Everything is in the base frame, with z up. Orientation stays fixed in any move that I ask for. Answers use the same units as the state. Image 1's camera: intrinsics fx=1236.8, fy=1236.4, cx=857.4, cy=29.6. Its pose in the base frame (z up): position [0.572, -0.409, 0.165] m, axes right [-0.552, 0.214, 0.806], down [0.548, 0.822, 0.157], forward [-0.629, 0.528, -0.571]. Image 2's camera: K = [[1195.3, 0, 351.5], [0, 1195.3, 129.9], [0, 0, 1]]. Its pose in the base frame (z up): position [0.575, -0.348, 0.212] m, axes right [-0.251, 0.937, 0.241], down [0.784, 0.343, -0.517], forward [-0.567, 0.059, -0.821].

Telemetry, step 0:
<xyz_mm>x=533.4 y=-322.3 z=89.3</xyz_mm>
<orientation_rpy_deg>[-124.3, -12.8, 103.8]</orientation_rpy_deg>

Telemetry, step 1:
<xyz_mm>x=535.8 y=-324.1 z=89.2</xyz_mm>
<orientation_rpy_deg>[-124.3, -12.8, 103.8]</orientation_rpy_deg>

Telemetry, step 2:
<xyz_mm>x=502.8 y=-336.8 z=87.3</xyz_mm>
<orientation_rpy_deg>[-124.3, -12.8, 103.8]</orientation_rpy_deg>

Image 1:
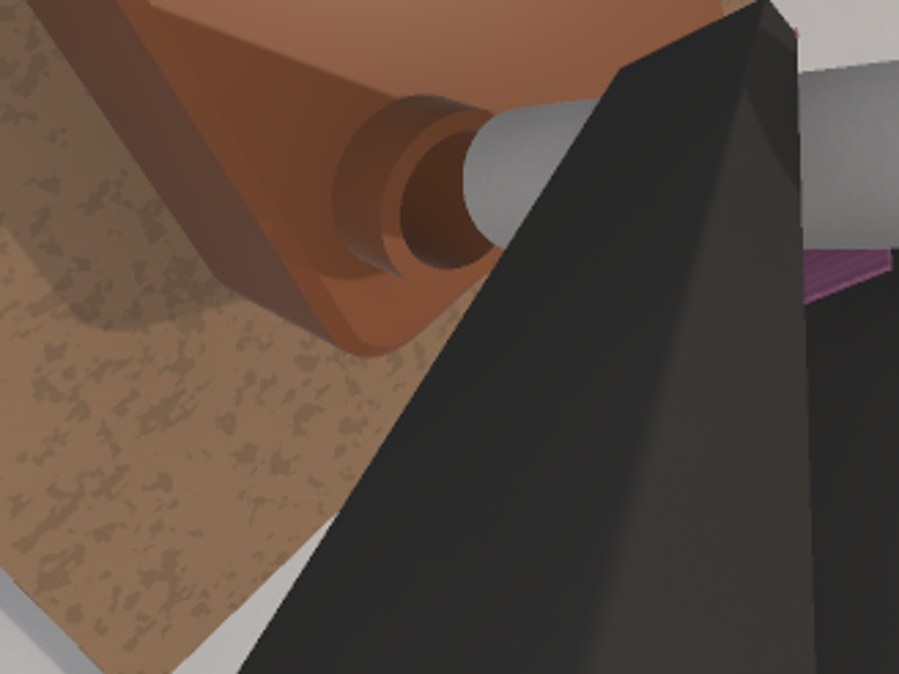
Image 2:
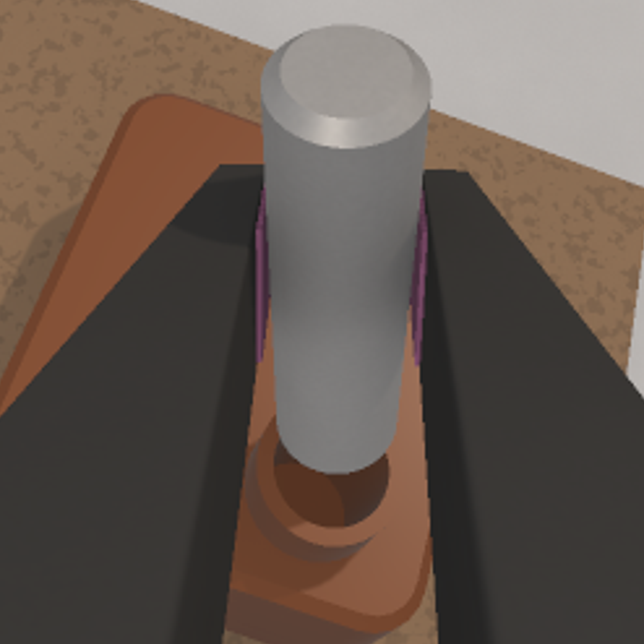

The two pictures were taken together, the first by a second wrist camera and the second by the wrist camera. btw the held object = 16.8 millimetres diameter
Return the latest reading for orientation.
[-124.3, -12.8, 103.8]

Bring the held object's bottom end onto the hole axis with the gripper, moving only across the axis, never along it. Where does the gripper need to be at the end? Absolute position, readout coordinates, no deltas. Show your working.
Now at x=502.8 y=-336.8 z=87.3
Move by x=3.8 y=1.9 z=0.0
x: 502.8 + 3.8 = 506.6
y: -336.8 + 1.9 = -334.9
z: 87.3 + 0.0 = 87.3
Final answer: x=506.6 y=-334.9 z=87.3

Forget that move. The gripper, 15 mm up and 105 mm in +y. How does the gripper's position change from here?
x=0.0 y=105.0 z=15.0

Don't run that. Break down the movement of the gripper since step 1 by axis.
x=-33.0 y=-12.7 z=-1.9
